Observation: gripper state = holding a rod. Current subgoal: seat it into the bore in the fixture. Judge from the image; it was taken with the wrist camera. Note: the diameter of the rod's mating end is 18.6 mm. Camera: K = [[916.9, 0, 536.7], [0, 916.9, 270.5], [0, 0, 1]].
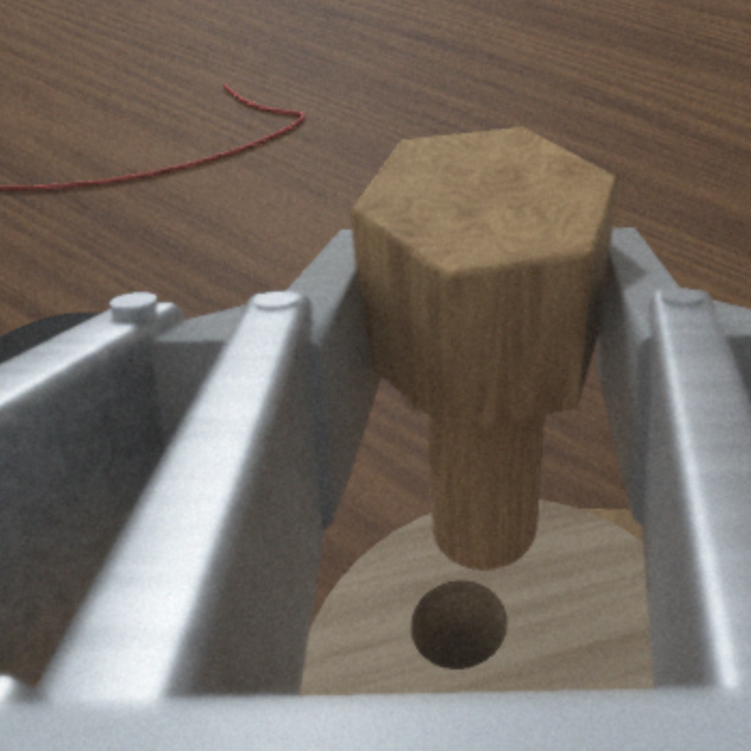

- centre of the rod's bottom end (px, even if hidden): (484, 531)
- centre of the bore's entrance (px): (459, 623)
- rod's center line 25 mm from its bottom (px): (486, 438)
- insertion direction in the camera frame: [-0.03, 0.79, 0.62]
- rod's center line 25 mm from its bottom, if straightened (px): (483, 436)
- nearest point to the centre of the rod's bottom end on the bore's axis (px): (454, 536)
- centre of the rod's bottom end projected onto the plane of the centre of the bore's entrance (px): (486, 618)
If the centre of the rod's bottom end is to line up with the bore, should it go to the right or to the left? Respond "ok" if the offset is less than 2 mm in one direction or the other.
left
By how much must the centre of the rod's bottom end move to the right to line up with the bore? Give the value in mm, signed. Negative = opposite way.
-5.4
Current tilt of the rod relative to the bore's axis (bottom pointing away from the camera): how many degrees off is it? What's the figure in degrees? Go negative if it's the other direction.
1
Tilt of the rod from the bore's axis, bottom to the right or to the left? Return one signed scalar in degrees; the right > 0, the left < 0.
-1
